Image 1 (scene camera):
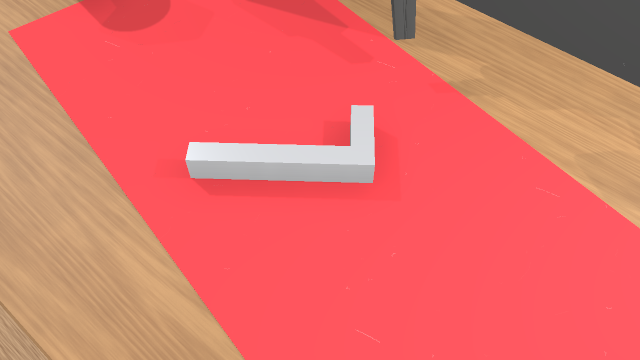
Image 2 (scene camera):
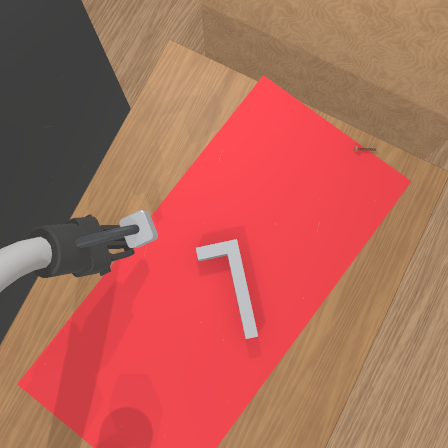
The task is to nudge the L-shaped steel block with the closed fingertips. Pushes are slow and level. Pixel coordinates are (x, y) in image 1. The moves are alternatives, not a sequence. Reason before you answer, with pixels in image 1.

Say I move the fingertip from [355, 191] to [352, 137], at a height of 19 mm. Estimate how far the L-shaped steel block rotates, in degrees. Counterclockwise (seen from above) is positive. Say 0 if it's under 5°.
Center of mass: [300, 155]
Looking along the push, its line passes 48 mm right of the center of mass.
Pushing on the right turns it counterclockwise.
Answer: 27

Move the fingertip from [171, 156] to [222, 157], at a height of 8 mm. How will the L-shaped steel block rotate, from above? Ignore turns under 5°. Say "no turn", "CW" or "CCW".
Center of mass: [300, 155]
The line of the push goes through the center of mass.
That leaves almost no lever to turn it.
Answer: no turn
